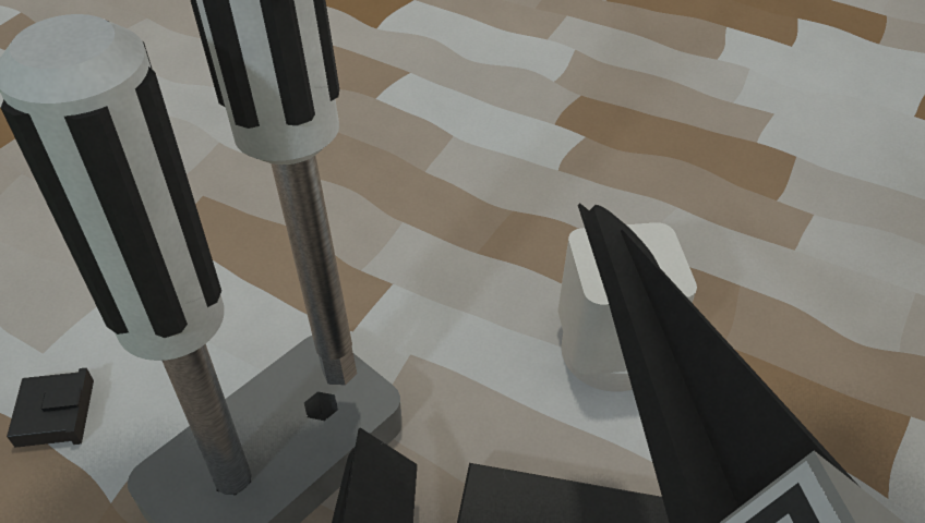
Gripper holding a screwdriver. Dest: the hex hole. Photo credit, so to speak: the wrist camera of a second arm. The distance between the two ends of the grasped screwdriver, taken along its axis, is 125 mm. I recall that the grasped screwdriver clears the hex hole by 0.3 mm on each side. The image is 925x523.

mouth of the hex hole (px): (321, 406)
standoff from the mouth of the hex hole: 12.8 mm
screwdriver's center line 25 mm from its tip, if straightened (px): (328, 305)
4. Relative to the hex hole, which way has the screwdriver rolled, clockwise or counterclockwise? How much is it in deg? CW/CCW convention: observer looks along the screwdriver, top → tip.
7.3 degrees counterclockwise
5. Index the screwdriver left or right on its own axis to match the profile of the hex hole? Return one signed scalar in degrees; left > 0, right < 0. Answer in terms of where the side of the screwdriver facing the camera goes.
7.3
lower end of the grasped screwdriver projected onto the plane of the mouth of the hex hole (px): (345, 404)
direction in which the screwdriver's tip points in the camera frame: [0.04, 0.73, 0.68]
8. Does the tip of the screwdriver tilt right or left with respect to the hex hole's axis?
right
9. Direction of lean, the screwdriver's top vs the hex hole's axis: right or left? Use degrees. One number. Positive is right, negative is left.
-1.8
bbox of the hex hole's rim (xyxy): [304, 391, 338, 420]
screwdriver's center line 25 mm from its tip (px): (323, 299)
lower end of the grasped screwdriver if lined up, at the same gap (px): (315, 375)
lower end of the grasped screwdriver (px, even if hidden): (340, 373)
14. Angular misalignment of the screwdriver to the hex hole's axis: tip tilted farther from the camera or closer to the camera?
closer
